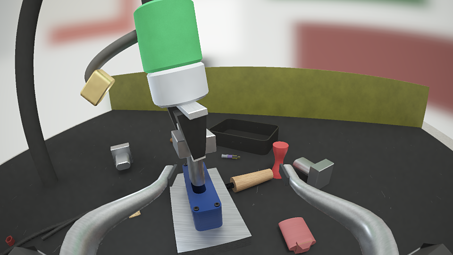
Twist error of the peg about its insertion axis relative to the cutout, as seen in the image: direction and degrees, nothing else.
counterclockwise 7°
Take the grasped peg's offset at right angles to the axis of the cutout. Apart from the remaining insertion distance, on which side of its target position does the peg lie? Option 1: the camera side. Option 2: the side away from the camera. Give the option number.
2
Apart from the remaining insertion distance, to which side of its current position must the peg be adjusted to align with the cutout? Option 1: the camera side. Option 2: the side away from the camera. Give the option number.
1
